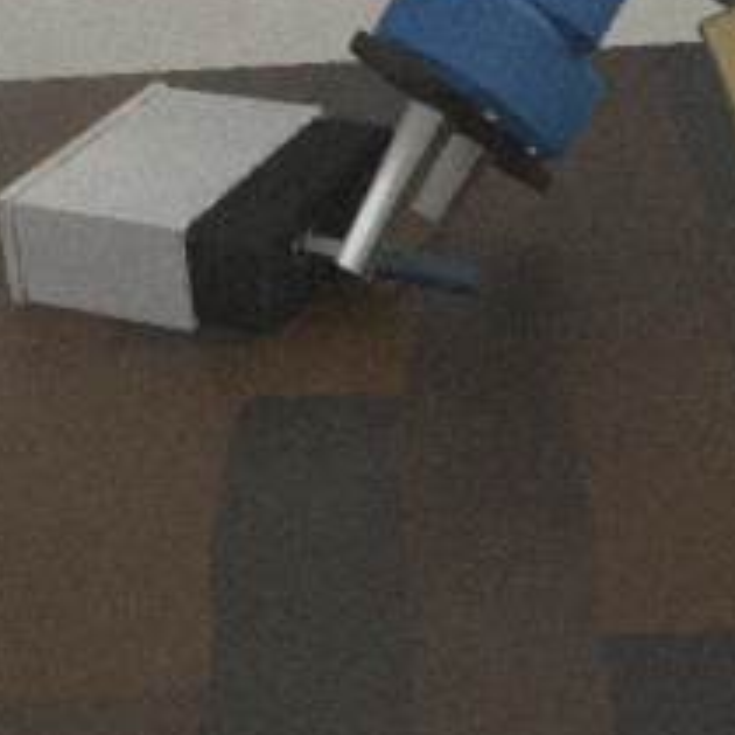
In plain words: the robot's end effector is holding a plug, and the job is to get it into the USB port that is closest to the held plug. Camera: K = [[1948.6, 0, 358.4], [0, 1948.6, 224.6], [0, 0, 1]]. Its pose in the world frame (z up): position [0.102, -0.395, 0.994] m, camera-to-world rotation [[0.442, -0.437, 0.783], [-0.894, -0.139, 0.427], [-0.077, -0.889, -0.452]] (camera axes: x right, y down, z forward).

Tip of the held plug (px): [313, 247]
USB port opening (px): [306, 243]
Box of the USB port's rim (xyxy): [293, 224, 317, 263]
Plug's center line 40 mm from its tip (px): [449, 275]
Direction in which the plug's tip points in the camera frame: [-0.88, -0.18, 0.43]
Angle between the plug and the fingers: 74 degrees
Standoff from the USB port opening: 0.1 cm
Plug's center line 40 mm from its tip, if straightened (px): [451, 269]
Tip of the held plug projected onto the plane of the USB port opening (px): [309, 246]
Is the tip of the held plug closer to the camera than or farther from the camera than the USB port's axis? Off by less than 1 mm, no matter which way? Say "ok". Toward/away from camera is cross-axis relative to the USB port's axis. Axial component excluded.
Farther
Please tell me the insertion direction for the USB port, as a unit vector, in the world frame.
[0.00, 1.00, 0.00]
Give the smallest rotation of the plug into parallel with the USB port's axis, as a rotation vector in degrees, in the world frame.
[-2, 0, 1]
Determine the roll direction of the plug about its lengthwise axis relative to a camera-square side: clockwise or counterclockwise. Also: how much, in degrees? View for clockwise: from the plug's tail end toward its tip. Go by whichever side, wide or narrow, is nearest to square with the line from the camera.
Can't tell exactly from this view: probably between 39 degrees clockwise and 3 degrees clockwise. A closer look or another angle would help.
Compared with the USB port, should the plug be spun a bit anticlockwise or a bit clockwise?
anticlockwise
